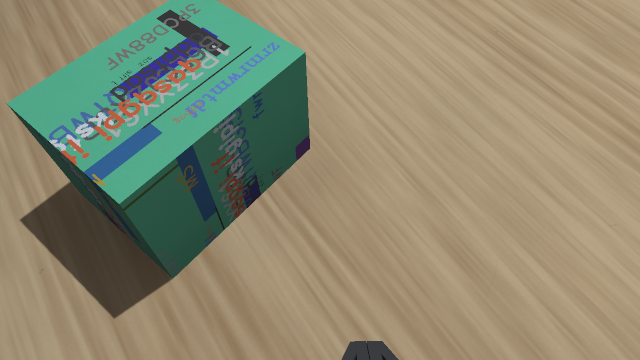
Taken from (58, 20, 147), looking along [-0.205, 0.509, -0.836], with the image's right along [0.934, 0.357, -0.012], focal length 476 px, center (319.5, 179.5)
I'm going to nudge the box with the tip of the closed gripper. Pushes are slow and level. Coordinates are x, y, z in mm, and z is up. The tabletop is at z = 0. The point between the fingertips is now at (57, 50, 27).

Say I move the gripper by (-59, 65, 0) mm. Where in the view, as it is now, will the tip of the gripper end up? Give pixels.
(259, 103)

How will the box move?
It slides, and turns counterclockwise by about 20° (seen from above).
